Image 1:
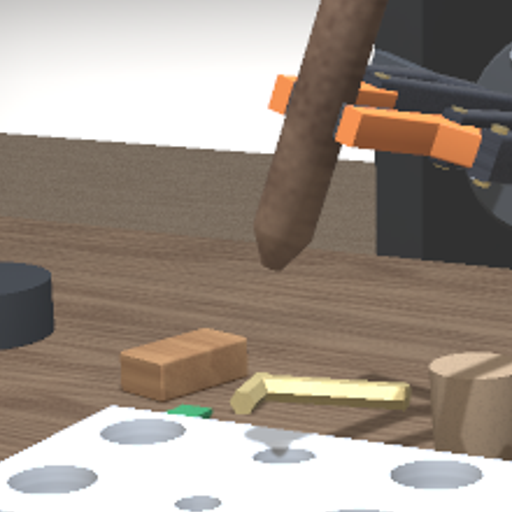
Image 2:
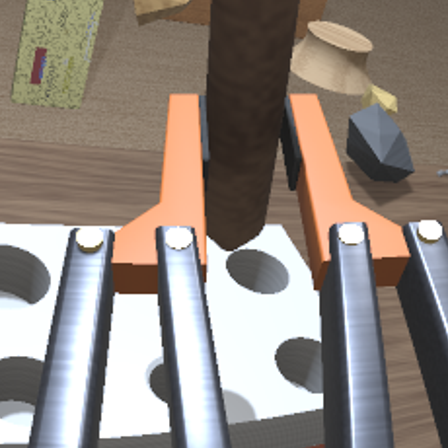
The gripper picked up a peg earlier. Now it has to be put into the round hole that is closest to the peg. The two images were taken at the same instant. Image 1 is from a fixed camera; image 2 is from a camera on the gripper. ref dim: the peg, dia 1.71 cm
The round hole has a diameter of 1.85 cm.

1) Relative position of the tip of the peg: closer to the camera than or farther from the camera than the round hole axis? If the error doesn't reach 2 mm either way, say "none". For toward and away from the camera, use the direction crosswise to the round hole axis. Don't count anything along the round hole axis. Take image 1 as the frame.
closer

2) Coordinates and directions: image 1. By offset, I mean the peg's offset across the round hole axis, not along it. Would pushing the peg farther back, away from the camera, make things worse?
No

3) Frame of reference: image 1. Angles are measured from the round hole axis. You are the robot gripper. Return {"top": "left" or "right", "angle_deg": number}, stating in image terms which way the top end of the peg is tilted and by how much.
{"top": "right", "angle_deg": 18.4}

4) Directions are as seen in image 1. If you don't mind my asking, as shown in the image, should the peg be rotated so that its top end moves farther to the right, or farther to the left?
Its top end should move 18.4° farther to the left.

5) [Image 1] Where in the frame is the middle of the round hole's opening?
(283, 452)

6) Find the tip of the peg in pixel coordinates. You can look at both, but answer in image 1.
(271, 267)

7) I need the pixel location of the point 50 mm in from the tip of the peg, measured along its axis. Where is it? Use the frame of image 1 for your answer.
(325, 92)

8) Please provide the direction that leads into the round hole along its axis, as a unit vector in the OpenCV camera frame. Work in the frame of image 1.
[0.05, 0.93, 0.37]

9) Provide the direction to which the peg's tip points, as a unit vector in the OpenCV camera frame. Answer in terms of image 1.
[-0.26, 0.89, 0.38]

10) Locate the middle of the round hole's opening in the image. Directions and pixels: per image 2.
(179, 380)

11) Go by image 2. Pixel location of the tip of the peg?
(228, 242)

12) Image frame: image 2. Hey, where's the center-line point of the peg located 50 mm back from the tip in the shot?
(245, 100)

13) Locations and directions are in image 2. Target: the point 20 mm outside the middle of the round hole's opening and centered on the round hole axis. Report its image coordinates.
(197, 340)

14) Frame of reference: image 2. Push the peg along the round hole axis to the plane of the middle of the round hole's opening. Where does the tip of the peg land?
(176, 371)

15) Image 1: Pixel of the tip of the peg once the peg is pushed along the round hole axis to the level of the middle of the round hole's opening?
(276, 456)
